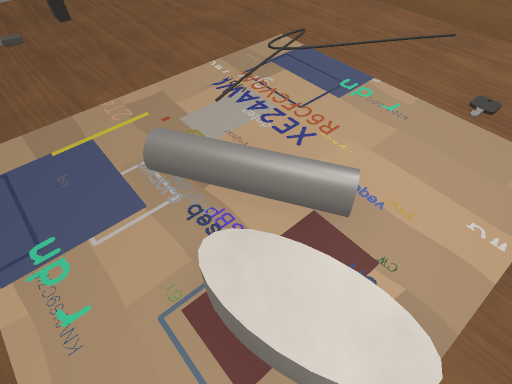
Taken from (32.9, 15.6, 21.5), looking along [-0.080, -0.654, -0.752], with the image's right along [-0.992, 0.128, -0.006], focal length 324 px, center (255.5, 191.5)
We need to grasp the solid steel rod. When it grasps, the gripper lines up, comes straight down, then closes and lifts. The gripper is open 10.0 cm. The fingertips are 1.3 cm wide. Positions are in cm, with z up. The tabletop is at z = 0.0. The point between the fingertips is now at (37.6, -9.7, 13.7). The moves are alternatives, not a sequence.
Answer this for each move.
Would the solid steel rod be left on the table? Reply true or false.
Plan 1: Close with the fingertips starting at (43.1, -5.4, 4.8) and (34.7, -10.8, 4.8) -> true
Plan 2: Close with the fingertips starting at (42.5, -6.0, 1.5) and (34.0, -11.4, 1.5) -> true
